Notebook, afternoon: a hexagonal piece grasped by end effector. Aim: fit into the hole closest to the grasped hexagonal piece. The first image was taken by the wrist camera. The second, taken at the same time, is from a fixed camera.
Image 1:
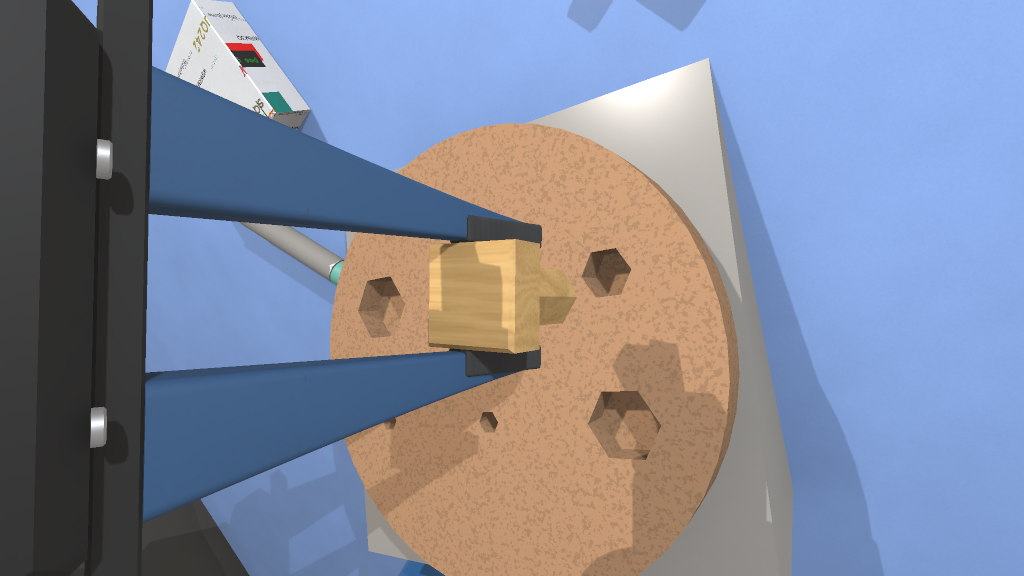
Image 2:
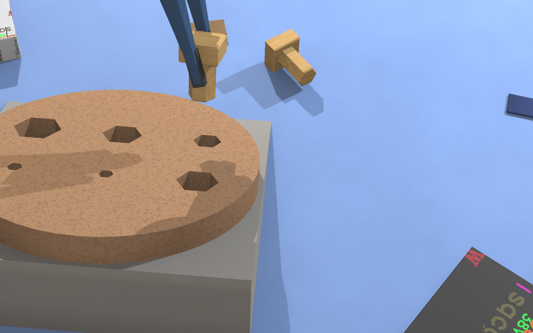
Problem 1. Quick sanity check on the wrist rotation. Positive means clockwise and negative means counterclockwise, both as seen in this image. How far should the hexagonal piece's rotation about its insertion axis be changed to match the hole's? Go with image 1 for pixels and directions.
-7°

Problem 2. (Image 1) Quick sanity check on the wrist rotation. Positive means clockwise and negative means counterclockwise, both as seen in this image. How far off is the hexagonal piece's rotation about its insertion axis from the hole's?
7°

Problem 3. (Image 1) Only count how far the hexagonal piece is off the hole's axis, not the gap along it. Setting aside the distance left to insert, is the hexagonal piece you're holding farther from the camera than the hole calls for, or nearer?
Farther

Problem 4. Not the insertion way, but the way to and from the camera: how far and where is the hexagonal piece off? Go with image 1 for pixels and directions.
1.8 mm too far from the camera

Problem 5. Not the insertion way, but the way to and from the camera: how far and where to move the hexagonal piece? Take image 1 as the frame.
1.8 mm closer to the camera

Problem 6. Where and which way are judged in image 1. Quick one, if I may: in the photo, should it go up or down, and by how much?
Up, 8.3 mm
